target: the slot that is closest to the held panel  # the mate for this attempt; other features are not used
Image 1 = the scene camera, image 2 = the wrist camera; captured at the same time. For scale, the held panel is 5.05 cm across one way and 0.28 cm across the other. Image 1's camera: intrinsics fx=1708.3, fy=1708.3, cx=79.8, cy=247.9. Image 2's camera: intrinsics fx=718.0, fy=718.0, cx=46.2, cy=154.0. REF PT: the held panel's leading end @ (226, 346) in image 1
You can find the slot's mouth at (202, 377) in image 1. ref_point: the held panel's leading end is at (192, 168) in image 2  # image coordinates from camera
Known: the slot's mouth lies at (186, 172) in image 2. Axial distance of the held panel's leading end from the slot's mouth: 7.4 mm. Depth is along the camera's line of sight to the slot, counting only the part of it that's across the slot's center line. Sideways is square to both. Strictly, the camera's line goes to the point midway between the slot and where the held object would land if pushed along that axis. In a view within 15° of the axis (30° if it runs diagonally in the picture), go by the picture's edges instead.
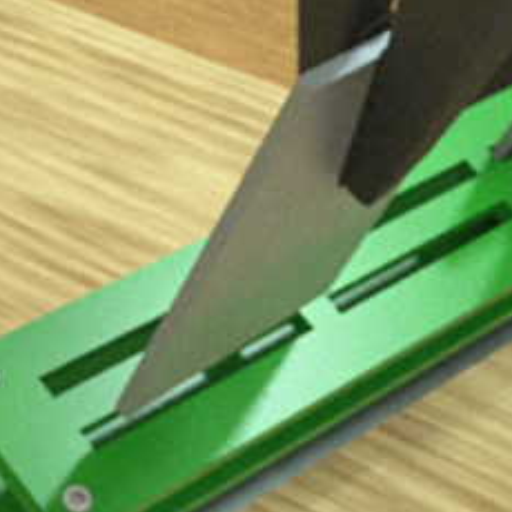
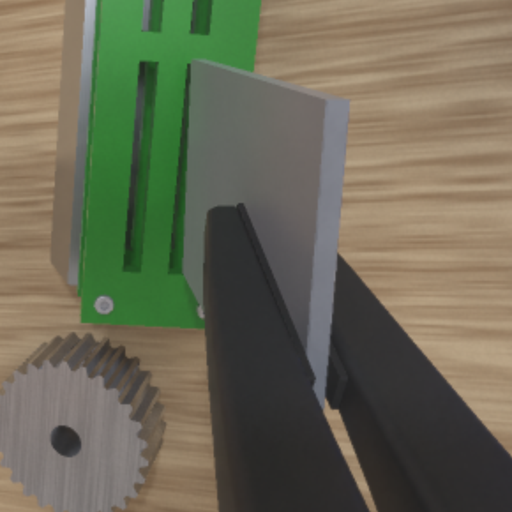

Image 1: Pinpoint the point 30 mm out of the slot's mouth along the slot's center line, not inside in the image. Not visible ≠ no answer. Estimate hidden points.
(265, 274)
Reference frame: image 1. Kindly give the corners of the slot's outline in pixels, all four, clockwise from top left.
(78, 429), (299, 310), (315, 329), (95, 451)
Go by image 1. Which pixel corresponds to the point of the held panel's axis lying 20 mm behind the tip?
(269, 277)
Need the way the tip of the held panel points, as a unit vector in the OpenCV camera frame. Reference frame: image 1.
[-0.28, 0.59, 0.76]
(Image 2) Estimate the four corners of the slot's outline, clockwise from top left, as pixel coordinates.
(187, 63), (206, 64), (186, 275), (167, 274)
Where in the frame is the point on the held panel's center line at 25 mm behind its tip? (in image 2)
(218, 195)
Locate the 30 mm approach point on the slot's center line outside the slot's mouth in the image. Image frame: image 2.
(215, 204)
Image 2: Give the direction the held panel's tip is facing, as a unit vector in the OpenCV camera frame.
[0.00, -0.19, 0.98]
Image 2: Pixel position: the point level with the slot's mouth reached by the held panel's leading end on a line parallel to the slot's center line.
(186, 162)
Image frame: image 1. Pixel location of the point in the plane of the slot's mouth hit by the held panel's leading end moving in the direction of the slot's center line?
(211, 370)
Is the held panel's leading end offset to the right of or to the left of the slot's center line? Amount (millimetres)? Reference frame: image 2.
0.1 mm left
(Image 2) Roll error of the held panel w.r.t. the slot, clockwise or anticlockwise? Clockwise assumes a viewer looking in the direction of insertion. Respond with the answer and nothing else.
Anticlockwise
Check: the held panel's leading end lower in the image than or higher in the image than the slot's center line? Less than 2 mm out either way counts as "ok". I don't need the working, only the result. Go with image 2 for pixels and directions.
Higher
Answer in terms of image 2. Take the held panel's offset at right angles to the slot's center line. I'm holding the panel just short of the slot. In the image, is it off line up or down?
up
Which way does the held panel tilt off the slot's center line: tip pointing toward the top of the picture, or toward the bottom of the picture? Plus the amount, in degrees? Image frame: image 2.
0°
